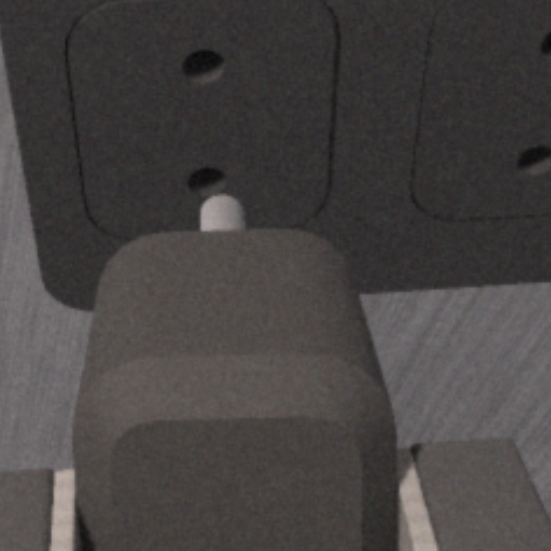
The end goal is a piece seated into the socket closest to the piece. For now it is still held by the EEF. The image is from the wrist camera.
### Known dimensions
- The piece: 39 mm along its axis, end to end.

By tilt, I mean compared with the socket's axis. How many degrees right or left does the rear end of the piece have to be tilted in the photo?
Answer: 2° right.
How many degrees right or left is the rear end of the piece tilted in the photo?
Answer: 2° left.
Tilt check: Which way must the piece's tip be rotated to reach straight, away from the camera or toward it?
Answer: The tip must be rotated 21° toward the camera.
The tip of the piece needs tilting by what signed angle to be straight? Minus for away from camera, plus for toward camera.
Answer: +21°
